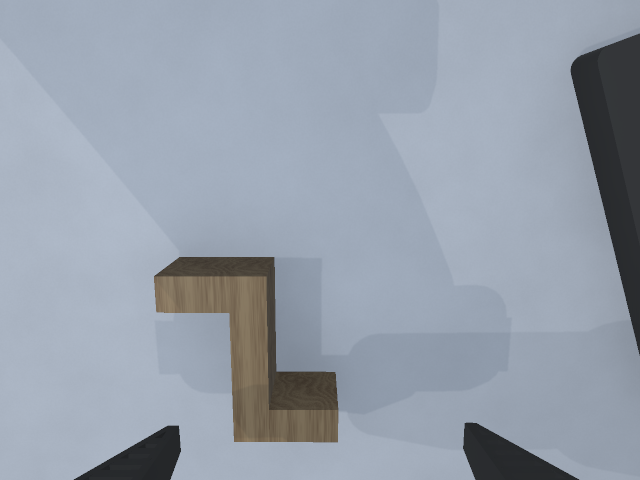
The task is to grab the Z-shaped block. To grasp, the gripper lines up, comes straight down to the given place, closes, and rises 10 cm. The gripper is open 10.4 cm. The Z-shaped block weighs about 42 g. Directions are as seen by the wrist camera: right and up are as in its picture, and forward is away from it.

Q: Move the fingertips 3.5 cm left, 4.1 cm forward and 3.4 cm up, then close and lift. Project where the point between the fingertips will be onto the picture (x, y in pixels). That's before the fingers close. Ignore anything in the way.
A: (245, 323)

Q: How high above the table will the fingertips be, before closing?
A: 1.4 cm

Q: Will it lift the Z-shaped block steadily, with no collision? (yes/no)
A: yes

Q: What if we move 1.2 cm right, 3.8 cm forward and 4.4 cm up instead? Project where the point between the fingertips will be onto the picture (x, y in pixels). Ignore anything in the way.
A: (348, 301)

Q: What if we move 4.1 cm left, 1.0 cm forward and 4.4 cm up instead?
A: (217, 313)

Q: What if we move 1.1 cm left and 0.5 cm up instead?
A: (293, 423)

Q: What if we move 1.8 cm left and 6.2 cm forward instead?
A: (286, 382)

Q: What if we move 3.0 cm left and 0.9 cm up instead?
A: (240, 413)
